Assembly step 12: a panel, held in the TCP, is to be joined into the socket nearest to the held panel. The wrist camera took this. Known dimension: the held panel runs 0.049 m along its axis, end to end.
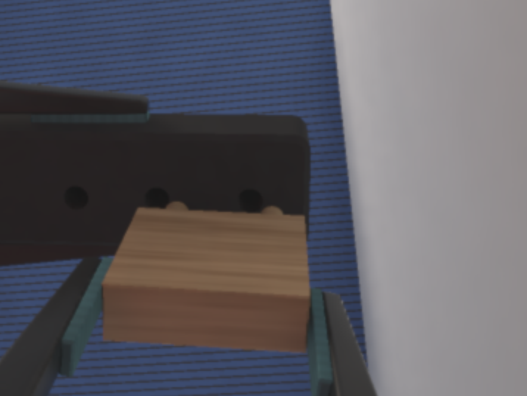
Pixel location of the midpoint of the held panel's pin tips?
[224, 214]

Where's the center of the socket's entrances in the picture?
[203, 200]

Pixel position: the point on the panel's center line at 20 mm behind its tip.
[217, 249]

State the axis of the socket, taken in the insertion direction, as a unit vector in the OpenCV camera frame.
[0.06, -0.25, 0.97]

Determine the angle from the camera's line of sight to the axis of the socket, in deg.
22

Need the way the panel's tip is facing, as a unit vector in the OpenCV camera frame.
[0.07, -0.27, 0.96]

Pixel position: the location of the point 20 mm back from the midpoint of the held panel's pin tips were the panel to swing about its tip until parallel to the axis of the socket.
[218, 248]

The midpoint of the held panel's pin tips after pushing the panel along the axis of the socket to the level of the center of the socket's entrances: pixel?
[225, 210]

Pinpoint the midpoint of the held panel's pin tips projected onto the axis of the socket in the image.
[202, 203]

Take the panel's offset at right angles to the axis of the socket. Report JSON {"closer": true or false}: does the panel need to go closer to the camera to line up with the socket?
{"closer": true}

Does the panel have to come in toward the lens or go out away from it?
in

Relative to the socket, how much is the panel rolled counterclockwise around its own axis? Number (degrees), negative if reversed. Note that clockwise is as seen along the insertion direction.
-2

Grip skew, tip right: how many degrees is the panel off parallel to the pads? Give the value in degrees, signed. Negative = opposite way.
1

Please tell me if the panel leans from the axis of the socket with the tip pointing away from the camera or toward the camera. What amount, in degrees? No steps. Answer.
1 deg toward

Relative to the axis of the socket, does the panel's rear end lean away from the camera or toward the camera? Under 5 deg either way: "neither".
neither

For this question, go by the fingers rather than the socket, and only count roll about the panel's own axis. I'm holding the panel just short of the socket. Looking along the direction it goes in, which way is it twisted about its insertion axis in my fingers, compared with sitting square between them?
Counterclockwise

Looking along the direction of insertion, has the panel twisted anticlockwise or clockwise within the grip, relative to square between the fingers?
anticlockwise

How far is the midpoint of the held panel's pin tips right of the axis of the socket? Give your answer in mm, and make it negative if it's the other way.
6.0

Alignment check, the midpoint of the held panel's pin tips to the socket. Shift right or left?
Left
